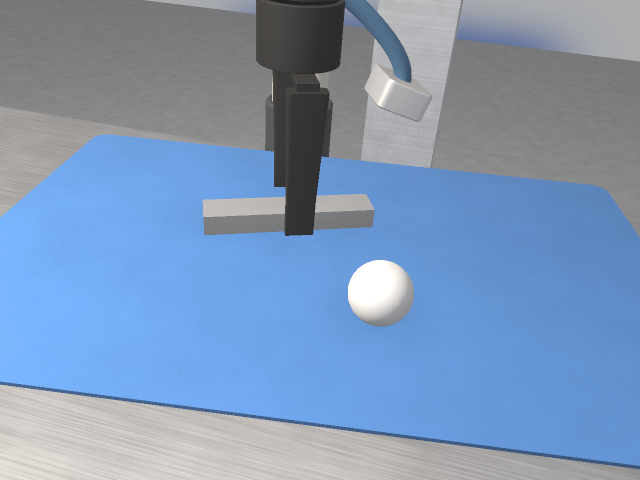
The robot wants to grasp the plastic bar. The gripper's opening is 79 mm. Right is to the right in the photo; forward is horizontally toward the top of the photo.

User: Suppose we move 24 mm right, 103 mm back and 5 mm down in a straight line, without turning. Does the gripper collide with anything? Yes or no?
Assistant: No
